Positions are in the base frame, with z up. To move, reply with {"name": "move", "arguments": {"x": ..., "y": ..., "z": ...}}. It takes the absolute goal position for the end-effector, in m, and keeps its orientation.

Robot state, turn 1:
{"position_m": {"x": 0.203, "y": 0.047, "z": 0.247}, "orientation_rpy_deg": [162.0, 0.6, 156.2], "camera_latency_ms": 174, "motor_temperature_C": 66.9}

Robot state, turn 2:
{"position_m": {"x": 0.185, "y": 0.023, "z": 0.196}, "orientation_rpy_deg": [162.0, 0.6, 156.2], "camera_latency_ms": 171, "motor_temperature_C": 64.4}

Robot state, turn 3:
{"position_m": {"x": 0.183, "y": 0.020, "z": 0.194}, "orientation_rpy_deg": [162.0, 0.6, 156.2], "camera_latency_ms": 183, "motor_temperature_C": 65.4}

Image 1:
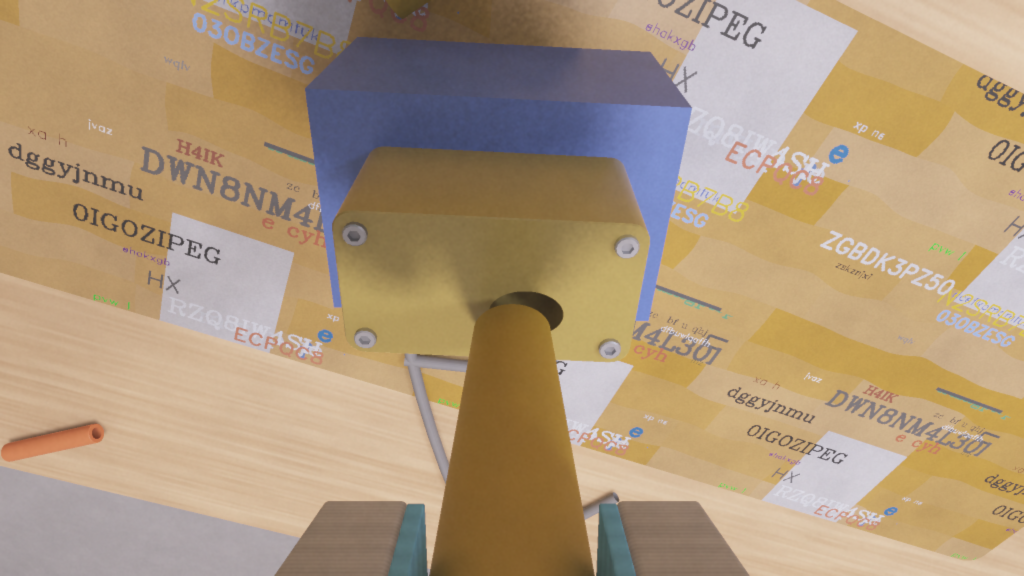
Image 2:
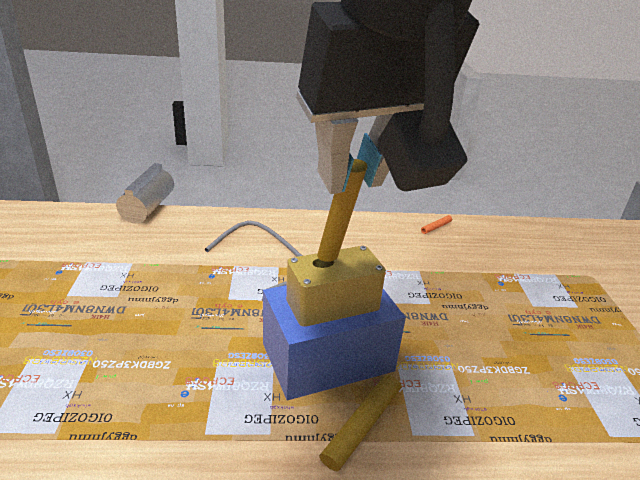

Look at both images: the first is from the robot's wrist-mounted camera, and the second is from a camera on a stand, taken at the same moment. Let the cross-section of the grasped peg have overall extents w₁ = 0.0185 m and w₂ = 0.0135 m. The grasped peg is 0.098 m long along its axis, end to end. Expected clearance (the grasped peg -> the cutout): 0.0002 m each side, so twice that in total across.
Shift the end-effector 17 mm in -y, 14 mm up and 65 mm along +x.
{"name": "move", "arguments": {"x": 0.248, "y": 0.003, "z": 0.208}}

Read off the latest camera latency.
183 ms

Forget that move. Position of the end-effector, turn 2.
{"x": 0.185, "y": 0.023, "z": 0.196}
